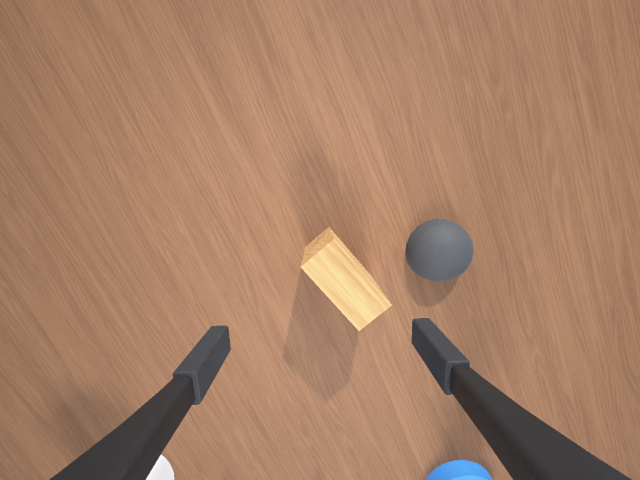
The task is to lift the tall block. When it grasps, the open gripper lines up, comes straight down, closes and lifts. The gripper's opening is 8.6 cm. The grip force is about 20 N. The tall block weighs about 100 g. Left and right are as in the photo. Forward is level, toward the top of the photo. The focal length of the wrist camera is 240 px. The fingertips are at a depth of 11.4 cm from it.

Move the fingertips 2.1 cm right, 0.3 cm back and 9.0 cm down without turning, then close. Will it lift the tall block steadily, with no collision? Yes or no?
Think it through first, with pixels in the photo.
Open fingertips: (292, 279) and (394, 276)
Their height above the table: 5.3 cm
Way in: clear.
The fingers overlap it by 2.1 cm from their tips.
Width at the pads: 5.1 cm
Once gripped, the pads press on it about 15° from head-on.
Weight: about 100 g
Center of mass: (341, 271), 0.1 cm horizontally from the middle of where it's gripped
The pads can hold that.
Answer: Yes
